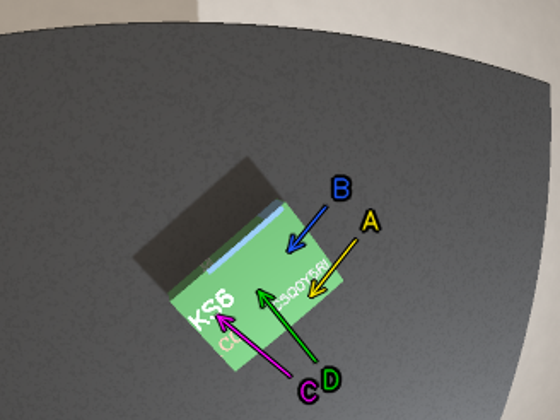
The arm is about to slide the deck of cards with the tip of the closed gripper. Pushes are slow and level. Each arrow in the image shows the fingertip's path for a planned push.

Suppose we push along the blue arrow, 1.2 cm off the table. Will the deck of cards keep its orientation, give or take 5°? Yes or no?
Yes
